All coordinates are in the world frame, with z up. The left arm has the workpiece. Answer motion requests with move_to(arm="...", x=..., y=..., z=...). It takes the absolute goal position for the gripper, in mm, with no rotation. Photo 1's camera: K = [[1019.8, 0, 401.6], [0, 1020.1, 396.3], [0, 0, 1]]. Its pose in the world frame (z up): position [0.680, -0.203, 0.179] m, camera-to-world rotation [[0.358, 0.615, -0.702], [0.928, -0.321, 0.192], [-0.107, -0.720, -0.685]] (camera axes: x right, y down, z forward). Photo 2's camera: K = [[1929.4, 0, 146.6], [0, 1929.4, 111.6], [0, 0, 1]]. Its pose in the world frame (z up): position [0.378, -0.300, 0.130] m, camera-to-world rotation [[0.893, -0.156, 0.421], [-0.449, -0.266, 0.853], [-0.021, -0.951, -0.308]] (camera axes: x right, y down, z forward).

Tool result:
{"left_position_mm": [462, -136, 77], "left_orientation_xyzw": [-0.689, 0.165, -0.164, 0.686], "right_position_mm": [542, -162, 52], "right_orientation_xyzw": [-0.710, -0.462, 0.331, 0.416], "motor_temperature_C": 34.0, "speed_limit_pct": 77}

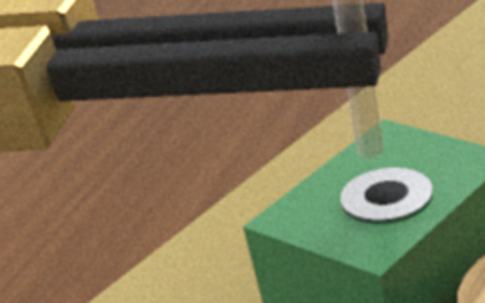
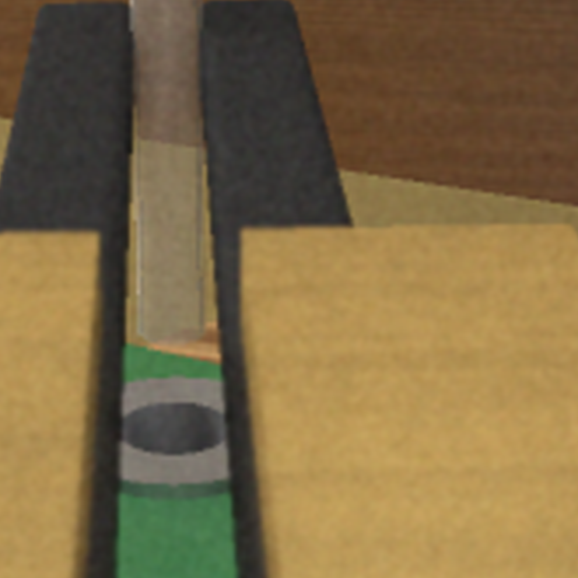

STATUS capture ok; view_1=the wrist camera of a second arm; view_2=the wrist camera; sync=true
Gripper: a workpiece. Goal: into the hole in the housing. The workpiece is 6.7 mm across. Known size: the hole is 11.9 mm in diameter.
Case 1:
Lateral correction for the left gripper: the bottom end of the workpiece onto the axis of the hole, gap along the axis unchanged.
move_to(arm="left", x=463, y=-134, z=77)

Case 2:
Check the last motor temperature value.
34.0 C
